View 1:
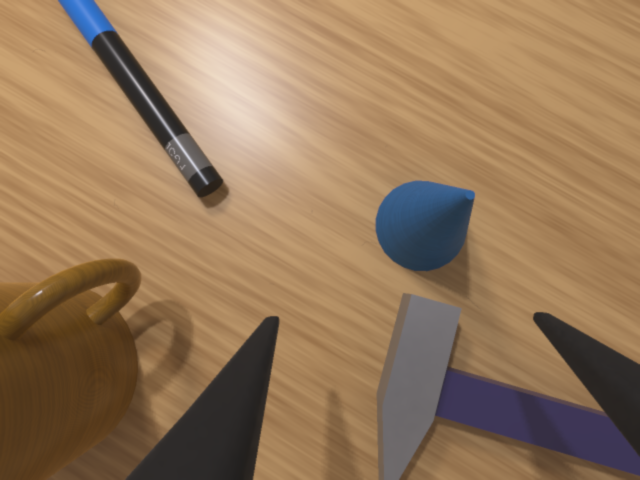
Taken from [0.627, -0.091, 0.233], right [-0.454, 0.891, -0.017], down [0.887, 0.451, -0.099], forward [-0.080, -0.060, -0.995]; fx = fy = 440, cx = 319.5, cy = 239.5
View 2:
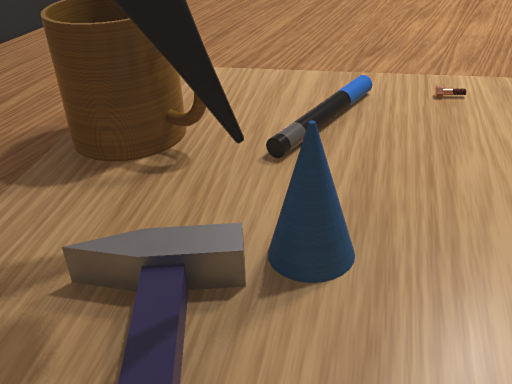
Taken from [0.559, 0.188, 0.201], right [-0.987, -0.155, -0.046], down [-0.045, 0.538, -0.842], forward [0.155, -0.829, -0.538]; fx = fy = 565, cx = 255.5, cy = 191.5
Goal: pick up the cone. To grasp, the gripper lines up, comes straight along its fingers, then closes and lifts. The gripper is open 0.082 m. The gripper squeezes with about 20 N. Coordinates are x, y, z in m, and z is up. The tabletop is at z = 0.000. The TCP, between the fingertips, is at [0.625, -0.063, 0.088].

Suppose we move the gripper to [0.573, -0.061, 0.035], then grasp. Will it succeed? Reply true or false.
true
